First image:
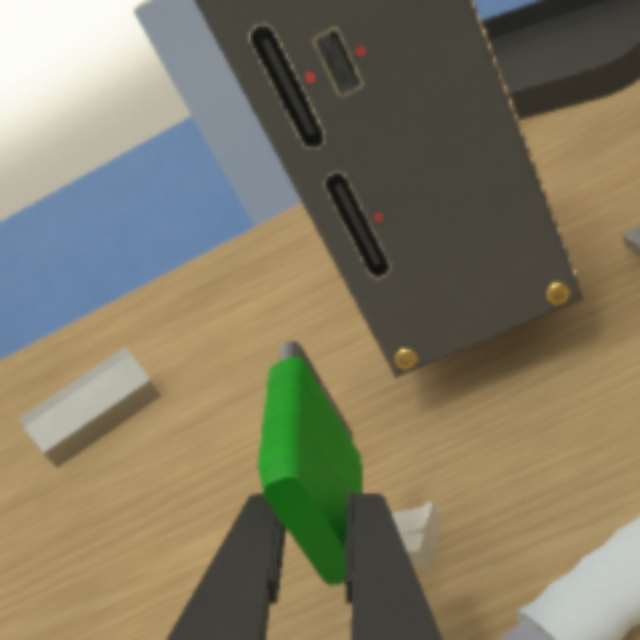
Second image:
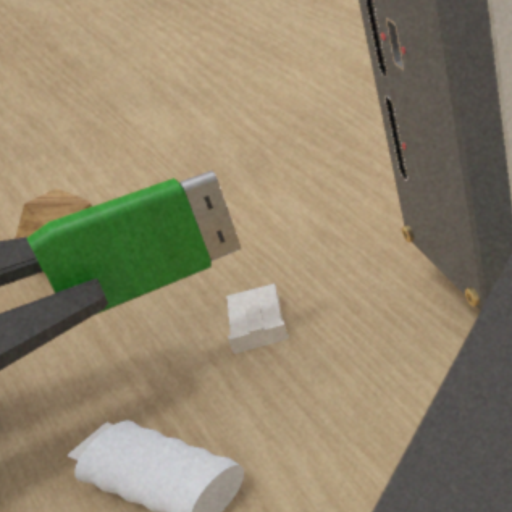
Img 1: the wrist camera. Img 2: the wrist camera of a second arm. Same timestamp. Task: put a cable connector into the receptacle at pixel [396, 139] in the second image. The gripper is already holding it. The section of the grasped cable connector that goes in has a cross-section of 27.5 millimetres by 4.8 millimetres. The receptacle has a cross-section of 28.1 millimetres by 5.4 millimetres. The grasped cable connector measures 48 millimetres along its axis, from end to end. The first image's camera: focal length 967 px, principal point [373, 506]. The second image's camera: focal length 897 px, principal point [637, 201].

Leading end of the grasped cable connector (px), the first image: [317, 393]
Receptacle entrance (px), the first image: [358, 226]
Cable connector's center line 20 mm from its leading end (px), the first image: [315, 445]
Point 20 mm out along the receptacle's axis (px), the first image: [357, 259]
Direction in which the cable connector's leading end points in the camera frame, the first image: [-0.03, -0.61, 0.80]
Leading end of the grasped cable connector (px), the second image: [227, 210]
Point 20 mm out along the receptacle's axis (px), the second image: [333, 161]
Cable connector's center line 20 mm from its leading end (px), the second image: [156, 237]
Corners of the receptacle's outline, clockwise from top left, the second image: [384, 94], [392, 101], [408, 181], [400, 174]
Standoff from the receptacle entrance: 49.2 mm
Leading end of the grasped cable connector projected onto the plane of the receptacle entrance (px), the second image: [382, 155]
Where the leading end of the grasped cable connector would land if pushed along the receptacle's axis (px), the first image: [325, 295]

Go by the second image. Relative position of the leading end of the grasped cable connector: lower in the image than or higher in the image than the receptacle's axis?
Lower

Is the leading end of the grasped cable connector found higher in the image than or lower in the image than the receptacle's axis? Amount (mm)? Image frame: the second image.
3.1 mm lower

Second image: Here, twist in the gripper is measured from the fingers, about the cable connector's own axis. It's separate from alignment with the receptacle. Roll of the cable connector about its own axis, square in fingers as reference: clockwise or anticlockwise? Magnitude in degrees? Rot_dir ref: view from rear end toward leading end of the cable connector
25.8 degrees anticlockwise

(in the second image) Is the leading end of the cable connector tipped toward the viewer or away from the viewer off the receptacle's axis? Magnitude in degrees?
0.4 degrees away

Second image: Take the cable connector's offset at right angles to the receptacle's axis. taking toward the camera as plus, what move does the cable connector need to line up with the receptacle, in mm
+19.6 mm

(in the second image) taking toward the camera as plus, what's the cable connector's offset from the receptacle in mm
-19.6 mm

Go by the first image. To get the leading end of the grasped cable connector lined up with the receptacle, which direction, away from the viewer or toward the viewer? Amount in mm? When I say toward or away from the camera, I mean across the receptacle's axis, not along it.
18.5 mm toward

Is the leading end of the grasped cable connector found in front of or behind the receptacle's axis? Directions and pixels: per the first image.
Behind
